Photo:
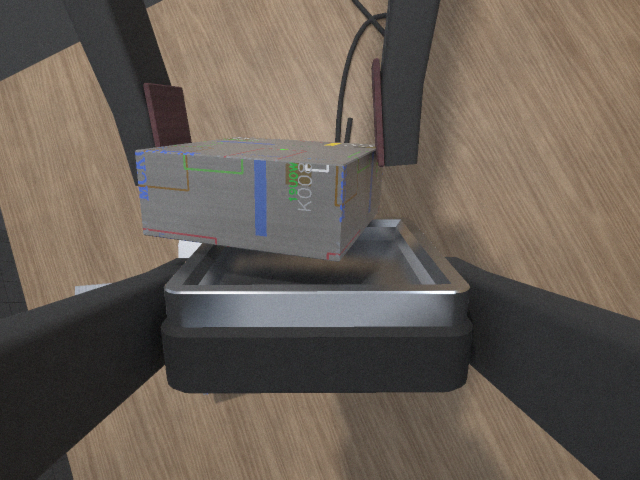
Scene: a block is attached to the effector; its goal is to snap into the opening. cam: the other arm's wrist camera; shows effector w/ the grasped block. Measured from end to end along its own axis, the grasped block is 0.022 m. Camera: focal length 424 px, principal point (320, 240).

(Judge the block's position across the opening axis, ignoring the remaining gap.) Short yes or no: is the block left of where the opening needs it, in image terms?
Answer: Yes

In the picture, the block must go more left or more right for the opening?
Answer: More right

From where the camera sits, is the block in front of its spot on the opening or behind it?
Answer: behind

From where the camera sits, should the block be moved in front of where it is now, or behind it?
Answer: in front

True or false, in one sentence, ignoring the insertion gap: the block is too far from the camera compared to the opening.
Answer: True, it is too far from the camera.

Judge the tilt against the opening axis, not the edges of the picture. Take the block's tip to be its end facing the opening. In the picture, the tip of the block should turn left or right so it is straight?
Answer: right

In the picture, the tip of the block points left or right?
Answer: left
